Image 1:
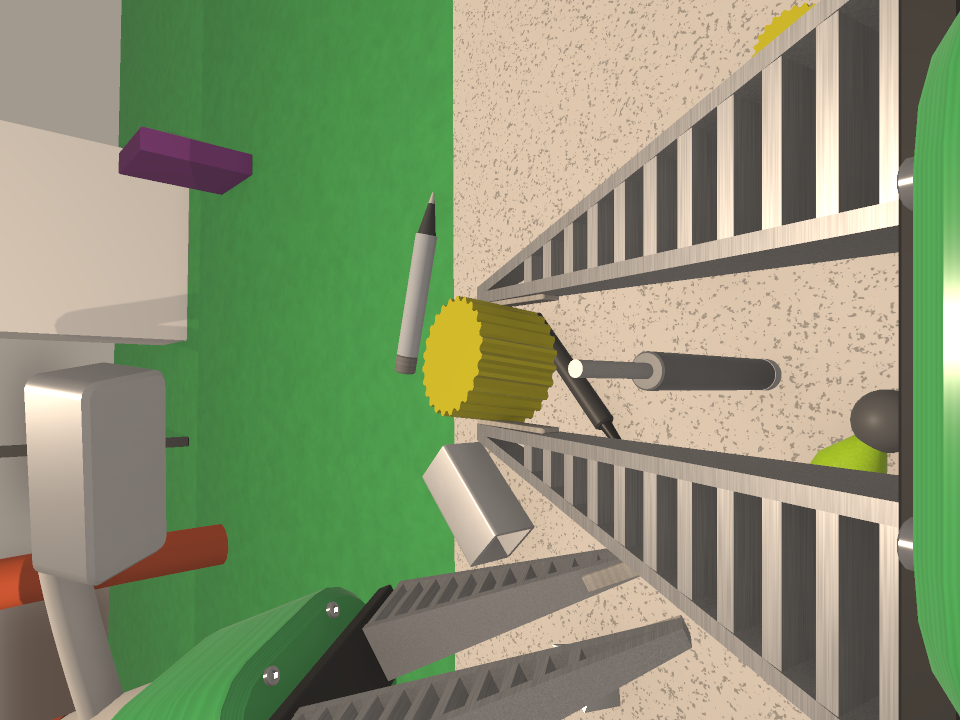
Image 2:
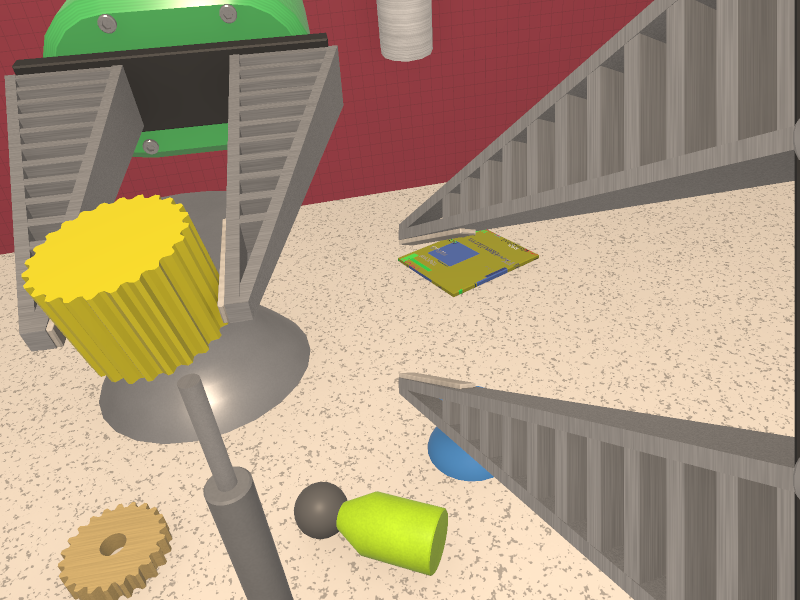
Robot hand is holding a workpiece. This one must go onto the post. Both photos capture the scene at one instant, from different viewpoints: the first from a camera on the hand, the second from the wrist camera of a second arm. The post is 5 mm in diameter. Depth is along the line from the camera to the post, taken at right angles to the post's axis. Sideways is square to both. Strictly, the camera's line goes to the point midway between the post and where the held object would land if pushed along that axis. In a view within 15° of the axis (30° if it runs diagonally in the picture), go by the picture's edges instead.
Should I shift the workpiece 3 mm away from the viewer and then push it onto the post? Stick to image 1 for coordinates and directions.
No. That move goes the wrong way. Tilt the workpiece's rear end 6° toward the bottom of the picture and 11° toward the viewer, pivoting on its leading end. Shift the workpiece 3 mm toward the viewer. Then slide it straight on.
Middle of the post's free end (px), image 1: [575, 368]
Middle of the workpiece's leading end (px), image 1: [521, 366]
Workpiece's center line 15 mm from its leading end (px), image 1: [470, 358]
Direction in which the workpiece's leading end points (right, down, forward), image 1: [0.84, 0.13, 0.52]
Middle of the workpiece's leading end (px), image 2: [160, 325]
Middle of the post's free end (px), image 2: [188, 381]
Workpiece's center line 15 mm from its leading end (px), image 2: [123, 268]
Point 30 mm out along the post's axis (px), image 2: [143, 261]
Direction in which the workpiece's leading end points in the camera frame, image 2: [0.15, 0.69, 0.70]
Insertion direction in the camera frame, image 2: [0.08, 0.83, 0.56]
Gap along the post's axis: 17 mm
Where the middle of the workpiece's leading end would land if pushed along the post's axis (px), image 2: [186, 391]
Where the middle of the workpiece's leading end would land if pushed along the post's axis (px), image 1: [565, 368]
